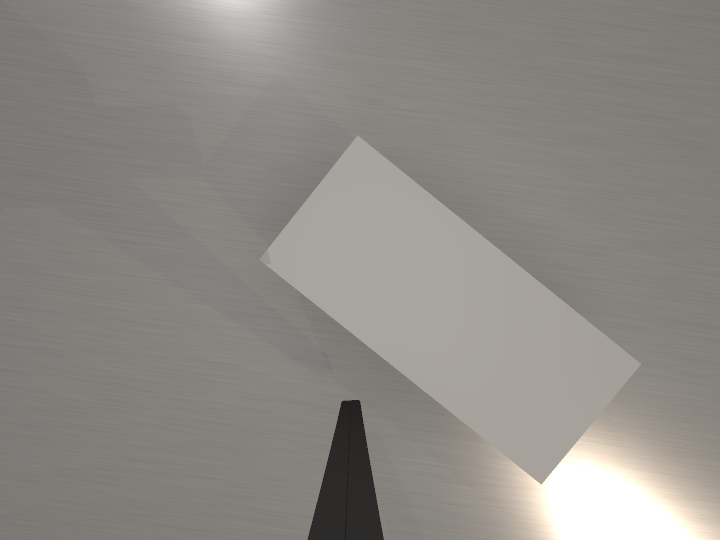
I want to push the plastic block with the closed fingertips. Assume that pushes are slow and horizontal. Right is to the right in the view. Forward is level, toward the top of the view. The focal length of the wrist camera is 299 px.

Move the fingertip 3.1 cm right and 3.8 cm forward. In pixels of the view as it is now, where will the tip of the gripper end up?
[429, 311]

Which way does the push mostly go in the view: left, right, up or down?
up

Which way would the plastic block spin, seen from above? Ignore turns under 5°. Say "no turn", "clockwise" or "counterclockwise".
no turn

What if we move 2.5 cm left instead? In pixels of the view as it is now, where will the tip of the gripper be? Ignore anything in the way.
[289, 405]

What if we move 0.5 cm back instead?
[351, 418]

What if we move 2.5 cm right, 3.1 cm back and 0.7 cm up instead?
[417, 495]
